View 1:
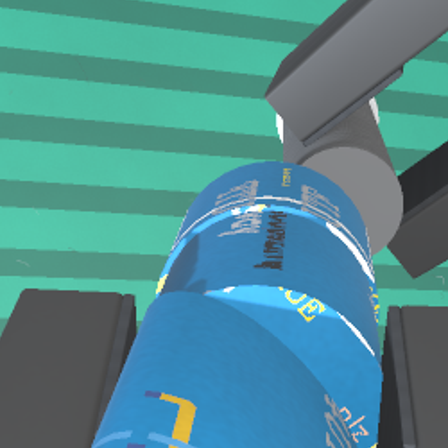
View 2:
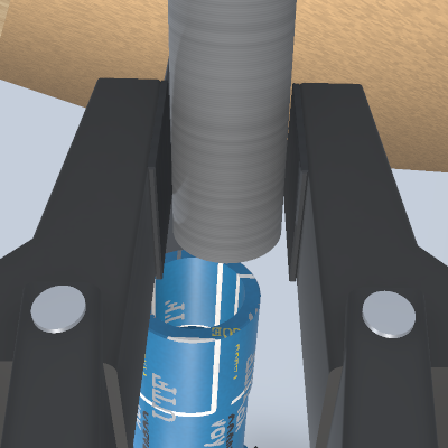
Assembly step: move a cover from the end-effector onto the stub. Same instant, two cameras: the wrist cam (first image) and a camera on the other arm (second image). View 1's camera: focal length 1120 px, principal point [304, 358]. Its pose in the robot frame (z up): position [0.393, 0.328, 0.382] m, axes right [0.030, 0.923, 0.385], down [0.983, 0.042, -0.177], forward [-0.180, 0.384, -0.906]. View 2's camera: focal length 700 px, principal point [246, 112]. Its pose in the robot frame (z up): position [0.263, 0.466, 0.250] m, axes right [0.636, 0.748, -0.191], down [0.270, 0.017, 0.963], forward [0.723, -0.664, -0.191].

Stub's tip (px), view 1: [343, 206]
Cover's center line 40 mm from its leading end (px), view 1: [258, 387]
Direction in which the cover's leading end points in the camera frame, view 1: [0.01, -0.38, 0.92]
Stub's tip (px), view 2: [227, 227]
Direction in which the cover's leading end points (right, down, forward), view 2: [0.06, -0.88, -0.47]
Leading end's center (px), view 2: [194, 291]
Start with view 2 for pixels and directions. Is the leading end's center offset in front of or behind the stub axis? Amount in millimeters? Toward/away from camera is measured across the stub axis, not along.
Behind, 7.9 mm
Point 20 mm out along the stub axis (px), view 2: [225, 323]
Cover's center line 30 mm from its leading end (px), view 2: [190, 405]
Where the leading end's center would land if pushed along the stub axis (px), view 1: [274, 210]
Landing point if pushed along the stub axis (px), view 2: [194, 198]
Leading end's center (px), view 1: [273, 256]
